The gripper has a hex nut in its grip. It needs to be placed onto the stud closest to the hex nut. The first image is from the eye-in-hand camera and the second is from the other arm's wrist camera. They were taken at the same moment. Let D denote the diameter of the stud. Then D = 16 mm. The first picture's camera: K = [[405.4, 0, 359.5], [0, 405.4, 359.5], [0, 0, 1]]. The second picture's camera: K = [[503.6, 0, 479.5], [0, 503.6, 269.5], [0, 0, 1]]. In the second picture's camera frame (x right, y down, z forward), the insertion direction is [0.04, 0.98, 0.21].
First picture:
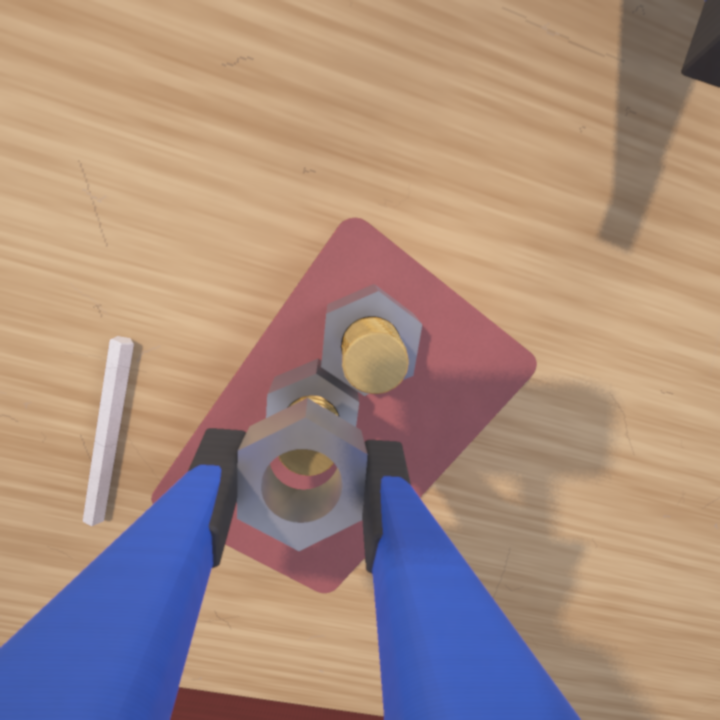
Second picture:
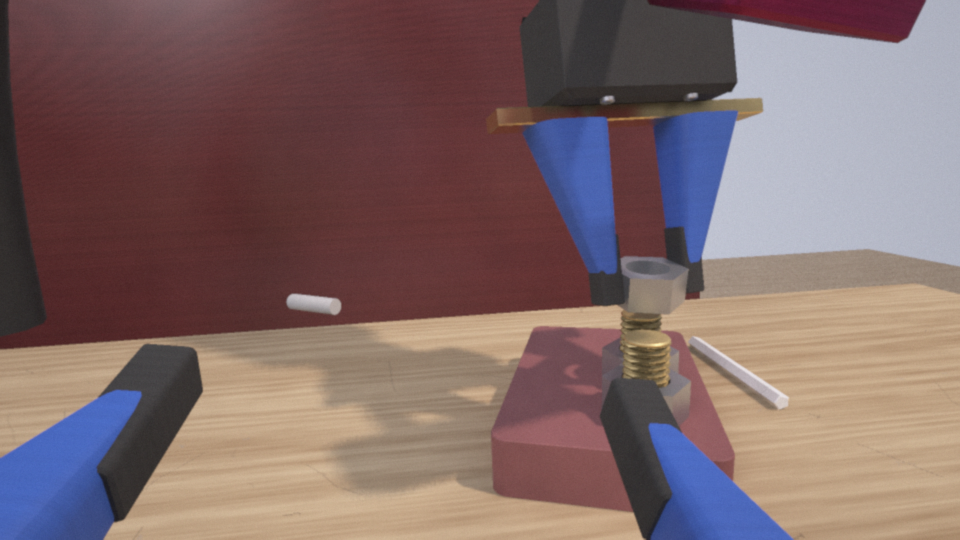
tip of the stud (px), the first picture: (307, 450)
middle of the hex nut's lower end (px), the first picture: (304, 457)
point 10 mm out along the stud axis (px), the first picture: (304, 474)
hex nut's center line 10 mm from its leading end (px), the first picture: (302, 478)
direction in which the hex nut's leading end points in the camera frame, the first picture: [-0.09, -0.20, 0.98]
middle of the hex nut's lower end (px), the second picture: (644, 300)
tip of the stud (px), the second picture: (641, 312)
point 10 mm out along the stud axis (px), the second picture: (641, 288)
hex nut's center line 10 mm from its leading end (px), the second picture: (646, 276)
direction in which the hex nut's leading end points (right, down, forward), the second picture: [0.03, 0.94, 0.34]
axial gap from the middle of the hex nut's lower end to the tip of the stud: 5 mm
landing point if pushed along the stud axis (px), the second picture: (644, 313)
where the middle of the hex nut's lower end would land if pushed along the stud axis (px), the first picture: (306, 445)

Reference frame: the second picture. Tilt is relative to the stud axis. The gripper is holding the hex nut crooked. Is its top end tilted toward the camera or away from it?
toward

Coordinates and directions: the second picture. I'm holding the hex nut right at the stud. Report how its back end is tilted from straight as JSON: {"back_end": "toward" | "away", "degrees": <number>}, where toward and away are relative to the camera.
{"back_end": "toward", "degrees": 7}

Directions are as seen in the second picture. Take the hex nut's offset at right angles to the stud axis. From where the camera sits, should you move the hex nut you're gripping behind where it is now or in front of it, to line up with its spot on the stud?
Behind

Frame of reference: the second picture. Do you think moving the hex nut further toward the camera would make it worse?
Yes

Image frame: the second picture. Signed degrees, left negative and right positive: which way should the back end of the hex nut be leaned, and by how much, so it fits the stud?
-3°

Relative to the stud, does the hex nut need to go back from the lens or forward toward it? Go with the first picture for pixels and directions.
Back from the lens, 1 mm.

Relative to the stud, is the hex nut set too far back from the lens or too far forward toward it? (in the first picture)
Too far forward toward the lens, 1 mm.
